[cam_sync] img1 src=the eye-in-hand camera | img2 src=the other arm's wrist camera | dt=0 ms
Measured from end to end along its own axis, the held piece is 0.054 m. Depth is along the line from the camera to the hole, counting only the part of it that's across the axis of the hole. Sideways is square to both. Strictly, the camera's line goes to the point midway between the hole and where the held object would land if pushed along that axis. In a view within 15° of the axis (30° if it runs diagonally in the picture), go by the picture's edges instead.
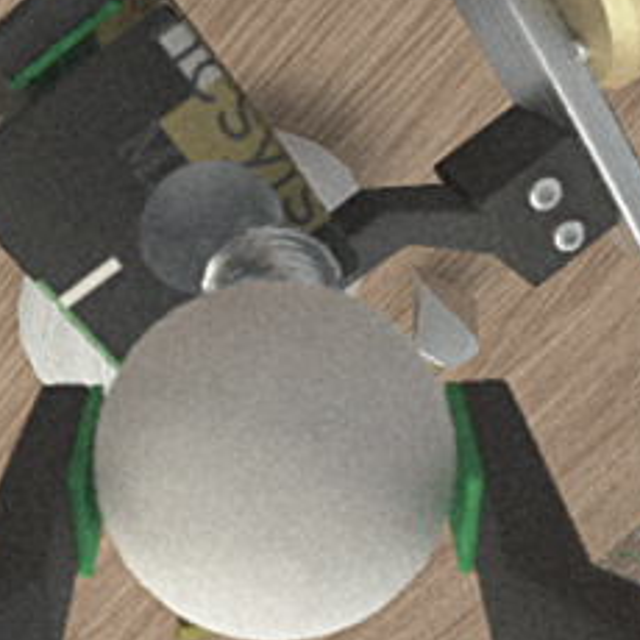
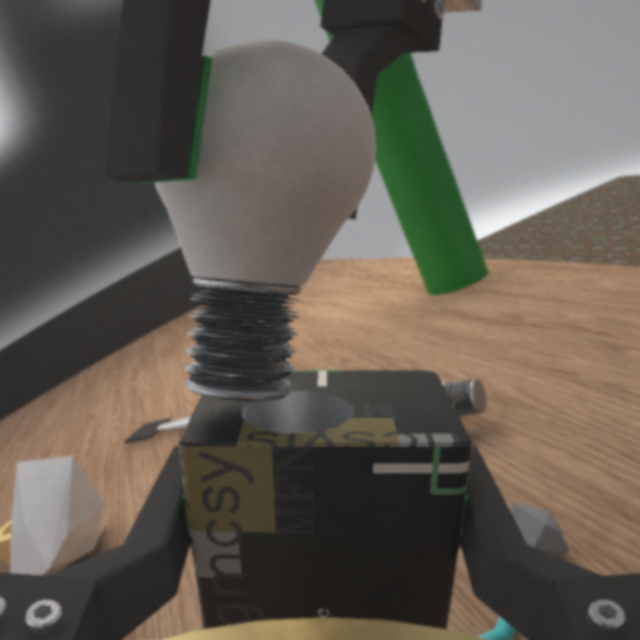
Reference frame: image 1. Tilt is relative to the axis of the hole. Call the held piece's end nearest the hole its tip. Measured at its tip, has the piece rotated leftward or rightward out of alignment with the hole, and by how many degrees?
Rightward, 11°
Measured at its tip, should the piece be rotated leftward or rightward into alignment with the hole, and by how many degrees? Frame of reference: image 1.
Leftward, 11°
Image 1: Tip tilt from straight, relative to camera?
4° away from the camera.
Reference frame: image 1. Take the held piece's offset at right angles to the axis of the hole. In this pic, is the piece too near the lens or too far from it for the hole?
Too far
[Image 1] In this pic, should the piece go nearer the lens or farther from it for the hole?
Nearer
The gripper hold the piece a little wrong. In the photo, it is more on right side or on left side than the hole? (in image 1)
Right side
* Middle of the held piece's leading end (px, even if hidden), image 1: (273, 286)
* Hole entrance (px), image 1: (211, 229)
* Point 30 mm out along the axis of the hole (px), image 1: (259, 345)
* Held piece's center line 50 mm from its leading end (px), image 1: (276, 546)
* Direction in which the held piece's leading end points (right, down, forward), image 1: [-0.01, -0.51, 0.86]
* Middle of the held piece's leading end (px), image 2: (237, 390)
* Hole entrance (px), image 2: (297, 410)
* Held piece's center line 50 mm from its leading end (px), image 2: (272, 70)
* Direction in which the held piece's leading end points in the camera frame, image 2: [-0.11, 0.95, 0.28]
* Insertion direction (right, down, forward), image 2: [0.00, 0.90, 0.44]
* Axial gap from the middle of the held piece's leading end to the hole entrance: 4.3 mm
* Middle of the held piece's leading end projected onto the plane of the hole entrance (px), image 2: (239, 415)
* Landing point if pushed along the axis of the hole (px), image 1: (266, 271)
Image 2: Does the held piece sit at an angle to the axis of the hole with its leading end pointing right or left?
Left
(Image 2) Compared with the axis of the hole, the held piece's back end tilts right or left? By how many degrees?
Right, 7°
